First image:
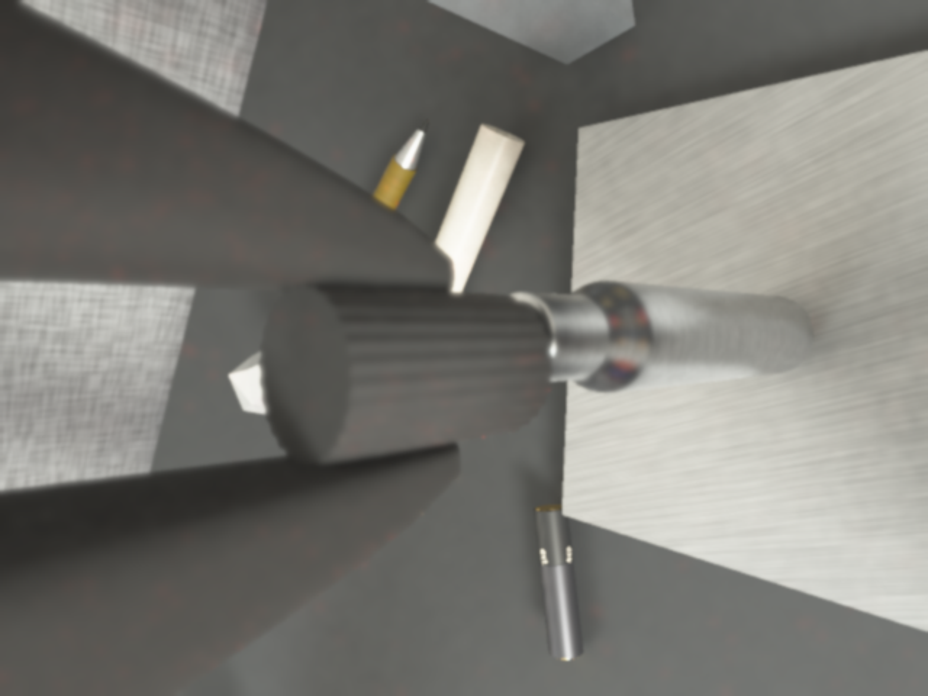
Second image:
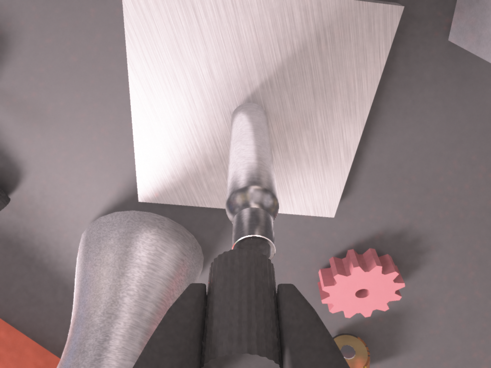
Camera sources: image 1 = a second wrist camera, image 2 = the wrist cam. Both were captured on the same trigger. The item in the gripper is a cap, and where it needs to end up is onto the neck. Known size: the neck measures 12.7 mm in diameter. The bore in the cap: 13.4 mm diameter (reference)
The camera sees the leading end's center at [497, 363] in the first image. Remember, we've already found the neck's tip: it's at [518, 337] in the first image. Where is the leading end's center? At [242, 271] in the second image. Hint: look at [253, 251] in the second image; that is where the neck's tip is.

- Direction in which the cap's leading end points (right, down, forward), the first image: [0.73, -0.02, 0.68]
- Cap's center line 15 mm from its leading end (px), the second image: [241, 319]
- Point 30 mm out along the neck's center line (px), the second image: [257, 351]
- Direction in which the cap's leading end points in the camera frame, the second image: [0.00, -0.58, 0.81]
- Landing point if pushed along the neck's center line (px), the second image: [242, 255]
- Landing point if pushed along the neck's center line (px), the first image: [527, 362]
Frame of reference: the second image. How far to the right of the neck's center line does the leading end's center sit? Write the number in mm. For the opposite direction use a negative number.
-3.4
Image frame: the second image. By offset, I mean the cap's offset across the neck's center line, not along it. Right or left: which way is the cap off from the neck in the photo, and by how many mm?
Left, 3.4 mm
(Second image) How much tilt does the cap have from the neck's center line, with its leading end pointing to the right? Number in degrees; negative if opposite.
0
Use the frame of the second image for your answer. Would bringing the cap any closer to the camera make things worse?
No
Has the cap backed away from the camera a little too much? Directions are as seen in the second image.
Yes
